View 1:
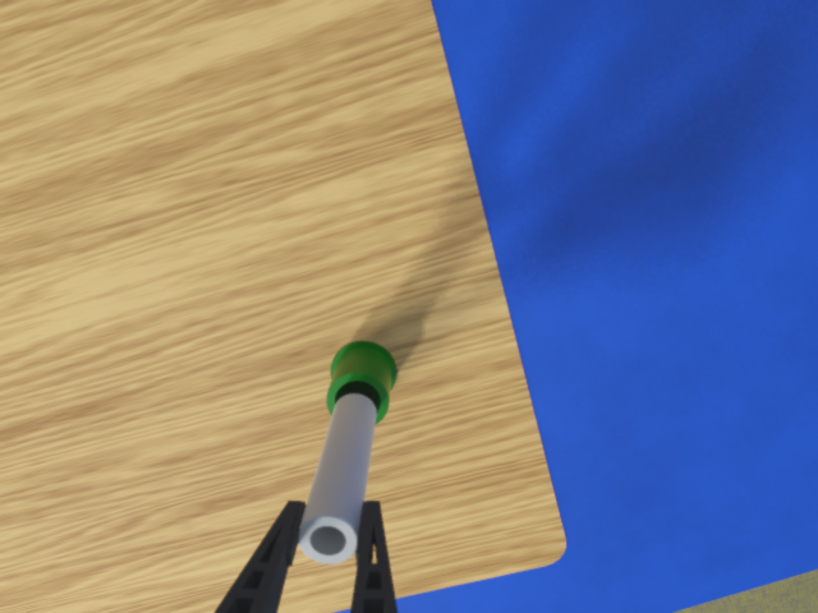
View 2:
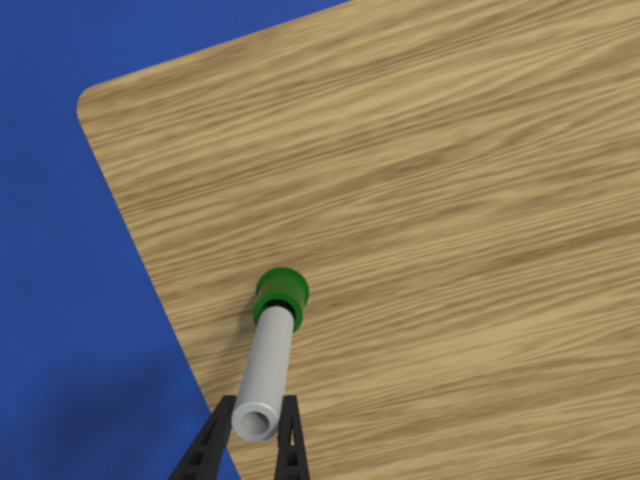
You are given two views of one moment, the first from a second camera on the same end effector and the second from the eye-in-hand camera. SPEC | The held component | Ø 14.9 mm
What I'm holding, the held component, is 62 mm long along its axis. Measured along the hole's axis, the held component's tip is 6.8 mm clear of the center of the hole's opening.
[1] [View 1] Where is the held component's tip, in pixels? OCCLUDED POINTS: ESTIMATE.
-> [355, 412]

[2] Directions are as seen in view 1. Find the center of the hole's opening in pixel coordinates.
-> [357, 401]

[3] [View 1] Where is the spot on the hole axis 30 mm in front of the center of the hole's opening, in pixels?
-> [347, 448]

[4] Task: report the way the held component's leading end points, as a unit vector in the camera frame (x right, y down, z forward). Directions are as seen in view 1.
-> [0.01, -0.32, 0.95]

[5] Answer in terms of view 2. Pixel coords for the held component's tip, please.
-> [276, 322]

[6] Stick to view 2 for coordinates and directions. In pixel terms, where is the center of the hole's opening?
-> [277, 315]

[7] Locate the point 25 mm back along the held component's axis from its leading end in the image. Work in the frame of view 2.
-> [269, 354]

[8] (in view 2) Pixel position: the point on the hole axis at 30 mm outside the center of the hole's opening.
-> [269, 353]

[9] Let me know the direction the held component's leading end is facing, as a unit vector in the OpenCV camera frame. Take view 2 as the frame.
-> [0.01, -0.32, 0.95]

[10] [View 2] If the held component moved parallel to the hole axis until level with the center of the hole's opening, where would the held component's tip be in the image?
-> [278, 314]

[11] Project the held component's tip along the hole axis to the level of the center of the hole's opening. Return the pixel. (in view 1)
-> [357, 403]

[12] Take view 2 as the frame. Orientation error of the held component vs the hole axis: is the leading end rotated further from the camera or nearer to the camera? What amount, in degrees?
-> 0°
